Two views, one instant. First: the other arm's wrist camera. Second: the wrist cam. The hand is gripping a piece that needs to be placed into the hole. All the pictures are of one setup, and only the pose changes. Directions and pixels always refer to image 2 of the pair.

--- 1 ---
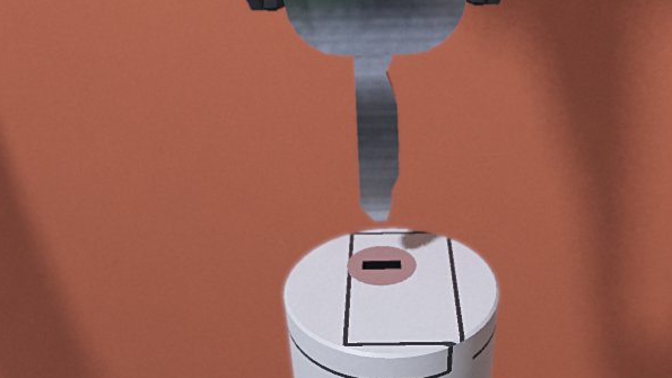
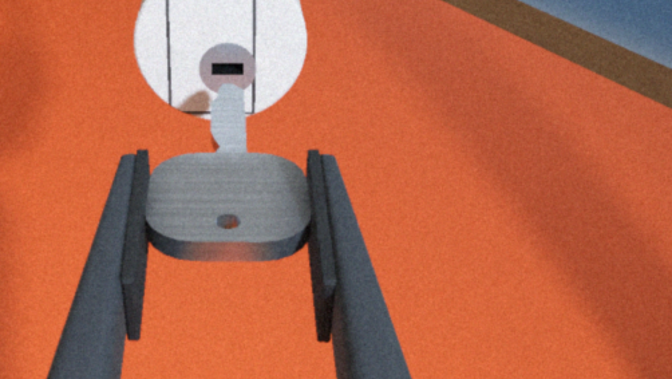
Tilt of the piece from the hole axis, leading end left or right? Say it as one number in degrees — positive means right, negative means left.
0

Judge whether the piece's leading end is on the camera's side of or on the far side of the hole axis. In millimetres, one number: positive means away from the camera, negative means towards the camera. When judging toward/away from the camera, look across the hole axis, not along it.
0.0

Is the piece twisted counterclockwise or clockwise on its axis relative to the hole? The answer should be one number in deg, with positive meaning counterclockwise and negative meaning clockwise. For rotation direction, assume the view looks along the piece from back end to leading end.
0
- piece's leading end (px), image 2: [227, 89]

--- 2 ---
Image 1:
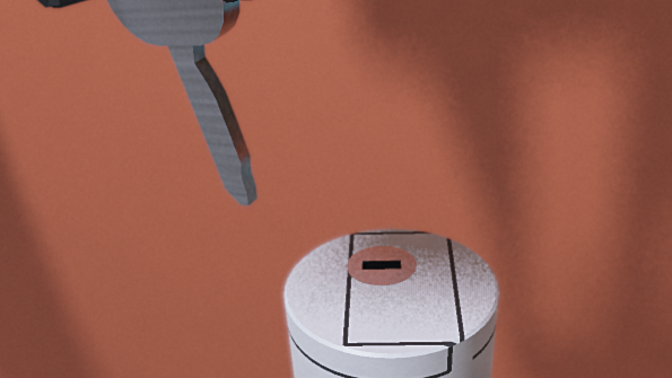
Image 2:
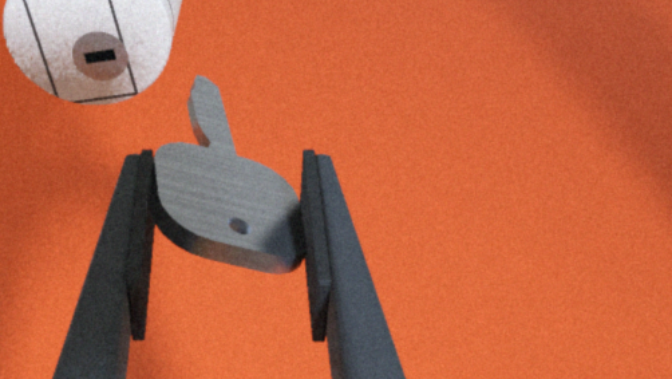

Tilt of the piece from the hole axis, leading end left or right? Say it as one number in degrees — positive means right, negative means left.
-10

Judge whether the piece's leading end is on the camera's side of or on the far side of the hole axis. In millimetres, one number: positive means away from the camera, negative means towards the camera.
-8.1

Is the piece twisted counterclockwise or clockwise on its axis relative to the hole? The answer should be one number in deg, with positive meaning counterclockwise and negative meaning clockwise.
-33
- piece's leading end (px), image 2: [199, 80]
